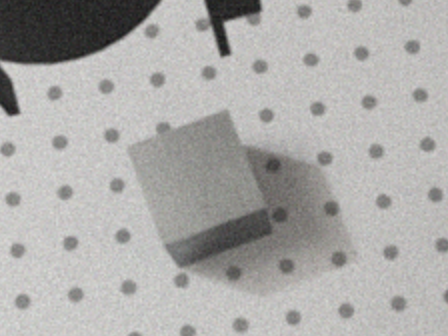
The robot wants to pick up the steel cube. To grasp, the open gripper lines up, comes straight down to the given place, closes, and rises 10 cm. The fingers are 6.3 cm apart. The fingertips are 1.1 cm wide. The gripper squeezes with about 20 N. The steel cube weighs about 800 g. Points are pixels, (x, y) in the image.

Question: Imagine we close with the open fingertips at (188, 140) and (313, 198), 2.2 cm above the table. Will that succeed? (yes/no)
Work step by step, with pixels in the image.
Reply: Way in: a finger hits the steel cube at (177, 127).
Answer: no
